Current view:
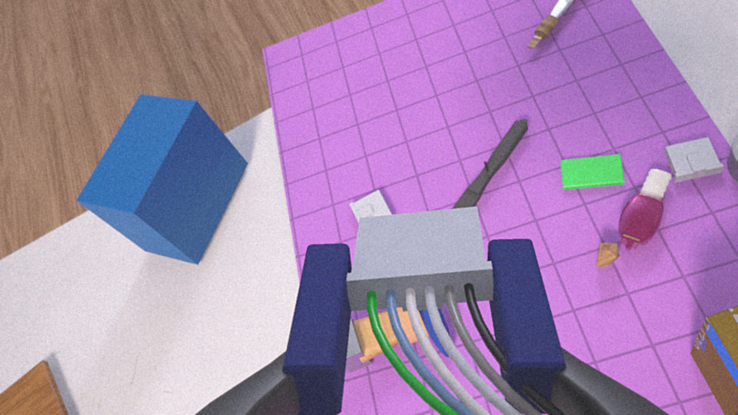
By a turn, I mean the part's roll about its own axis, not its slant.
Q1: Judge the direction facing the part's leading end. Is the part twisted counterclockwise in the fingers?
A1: no

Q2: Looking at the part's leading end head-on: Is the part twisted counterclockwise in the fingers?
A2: no
